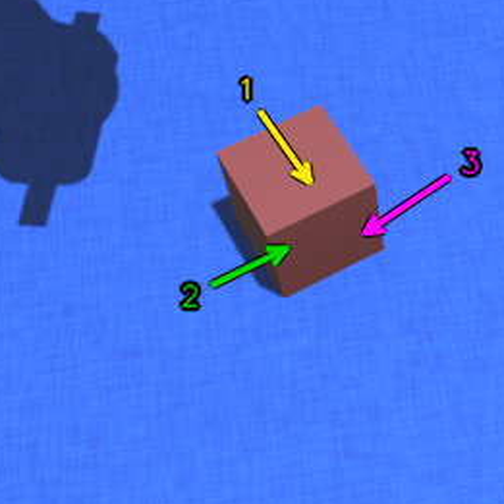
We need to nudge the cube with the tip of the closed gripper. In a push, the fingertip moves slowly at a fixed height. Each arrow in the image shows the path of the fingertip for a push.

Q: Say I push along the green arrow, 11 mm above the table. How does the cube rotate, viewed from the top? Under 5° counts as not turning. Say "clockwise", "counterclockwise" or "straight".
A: counterclockwise
